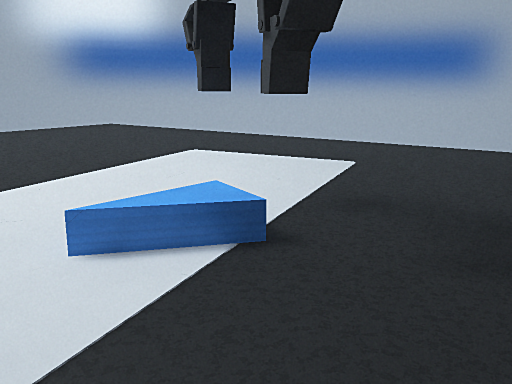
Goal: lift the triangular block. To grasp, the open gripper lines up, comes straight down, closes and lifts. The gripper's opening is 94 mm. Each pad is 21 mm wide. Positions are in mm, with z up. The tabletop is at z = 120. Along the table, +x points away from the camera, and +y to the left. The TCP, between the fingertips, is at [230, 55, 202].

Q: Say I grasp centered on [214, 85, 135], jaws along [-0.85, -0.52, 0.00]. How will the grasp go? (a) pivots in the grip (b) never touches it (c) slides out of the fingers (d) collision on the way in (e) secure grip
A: e
